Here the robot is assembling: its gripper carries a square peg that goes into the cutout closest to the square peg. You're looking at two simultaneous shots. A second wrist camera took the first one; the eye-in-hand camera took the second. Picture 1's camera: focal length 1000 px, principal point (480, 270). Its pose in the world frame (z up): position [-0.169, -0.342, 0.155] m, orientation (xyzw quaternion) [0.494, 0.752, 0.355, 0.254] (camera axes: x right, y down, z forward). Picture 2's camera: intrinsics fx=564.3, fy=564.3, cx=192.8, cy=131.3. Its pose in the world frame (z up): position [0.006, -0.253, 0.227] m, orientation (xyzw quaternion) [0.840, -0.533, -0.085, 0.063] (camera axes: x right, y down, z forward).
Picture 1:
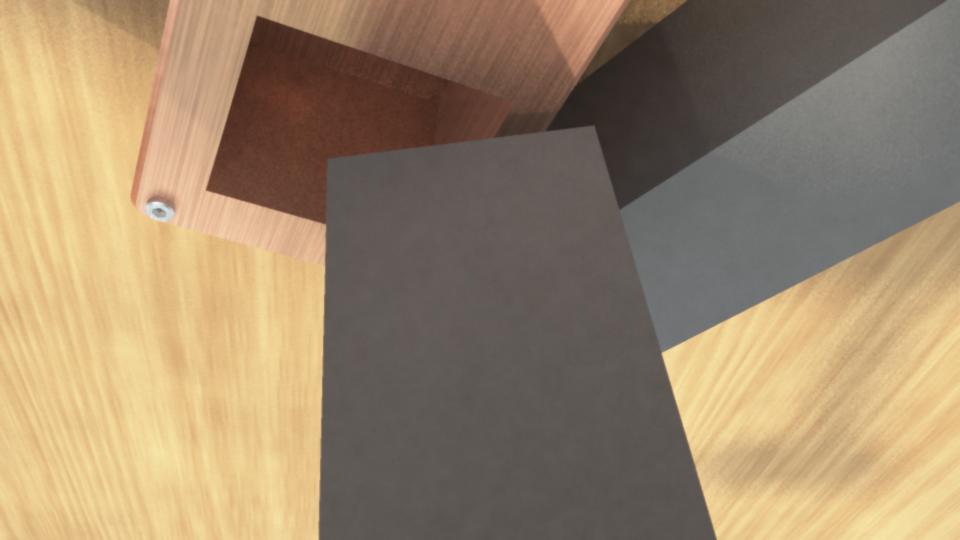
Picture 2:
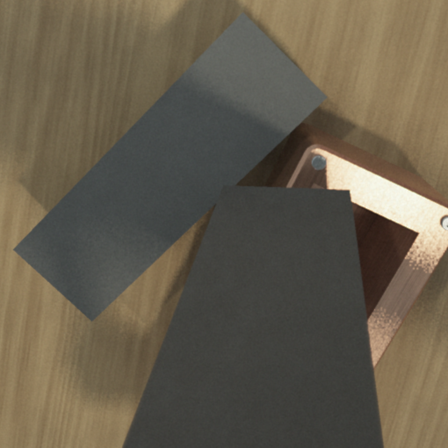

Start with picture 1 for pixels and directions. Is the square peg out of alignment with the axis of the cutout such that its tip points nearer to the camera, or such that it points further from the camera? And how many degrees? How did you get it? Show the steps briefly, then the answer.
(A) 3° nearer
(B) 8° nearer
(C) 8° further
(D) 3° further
Tip at (472, 240)
50 mm back along its center line: (507, 506)
If it were straight, that would be at (458, 532)
The difference has a component of 24.4 px nearer to the camera
At about 3.37 px/mm, that's 24.4 / 3.37 = 7.2 mm
Its tail end leans asin(7.2 / 50) = 8° that way, so its tip points further from the camera
=> C

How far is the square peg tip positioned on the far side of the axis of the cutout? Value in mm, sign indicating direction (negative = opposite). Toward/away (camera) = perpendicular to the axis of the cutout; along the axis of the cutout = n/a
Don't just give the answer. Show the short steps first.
Picture 1: tip at (472, 240), cutout at (351, 148)
Picture 2: tip at (285, 243), cutout at (339, 257)
Let g be the gap along the axis, d the offset away from picture 1's camera, and s the offset to the right in picture 1
s ≈ 21.0 mm
In picture 1 it looks 11.2 mm out along the axis: 0.72 g + 0.7 d - 0.06 s = 11.2
In picture 2 it looks -10.1 mm out along the axis: 0.43 g - 0.75 d - 0.5 s = -10.1
Solving: g = 11.4 mm, d = 6.0 mm
=> 6.0

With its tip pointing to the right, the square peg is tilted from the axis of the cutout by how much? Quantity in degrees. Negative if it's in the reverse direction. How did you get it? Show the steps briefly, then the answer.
Tip at (472, 240)
50 mm back along its center line: (507, 506)
If it were straight, that would be at (458, 532)
The difference has a component of 42.2 px to the right
At about 7.74 px/mm, that's 42.2 / 7.74 = 5.5 mm
Its tail end leans asin(5.5 / 50) = 6° that way, so its tip points to the left
=> -6

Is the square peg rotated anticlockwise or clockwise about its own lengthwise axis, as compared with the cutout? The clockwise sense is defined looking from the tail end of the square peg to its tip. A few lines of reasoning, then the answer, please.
Across its tip, its midline runs from (350, 255) to (594, 224)
Matched to the cutout, that would run from (354, 211) to (581, 266)
So it's rolled about 27° anticlockwise
=> Anticlockwise
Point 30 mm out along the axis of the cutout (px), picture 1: (328, 296)
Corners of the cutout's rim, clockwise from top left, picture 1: (256, 15), (514, 102), (425, 252), (205, 190)
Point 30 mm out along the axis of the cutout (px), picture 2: (356, 299)
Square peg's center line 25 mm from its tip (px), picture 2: (280, 286)
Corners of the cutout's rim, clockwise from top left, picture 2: (313, 183), (419, 232), (363, 328), (261, 280)
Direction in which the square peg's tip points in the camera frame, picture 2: [0.20, -0.31, 0.93]
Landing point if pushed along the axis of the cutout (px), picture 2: (282, 230)
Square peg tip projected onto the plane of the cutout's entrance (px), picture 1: (475, 188)

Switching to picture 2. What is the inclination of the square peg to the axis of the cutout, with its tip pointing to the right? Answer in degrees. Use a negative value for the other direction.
9

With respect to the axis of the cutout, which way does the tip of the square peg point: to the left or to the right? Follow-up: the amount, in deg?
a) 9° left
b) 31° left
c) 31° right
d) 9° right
d

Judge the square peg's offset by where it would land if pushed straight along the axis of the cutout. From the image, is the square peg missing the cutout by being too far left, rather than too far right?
Yes

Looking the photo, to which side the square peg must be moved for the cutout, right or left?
Right

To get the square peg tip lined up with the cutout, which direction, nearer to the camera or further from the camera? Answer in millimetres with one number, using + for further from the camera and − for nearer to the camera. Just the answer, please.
15.4
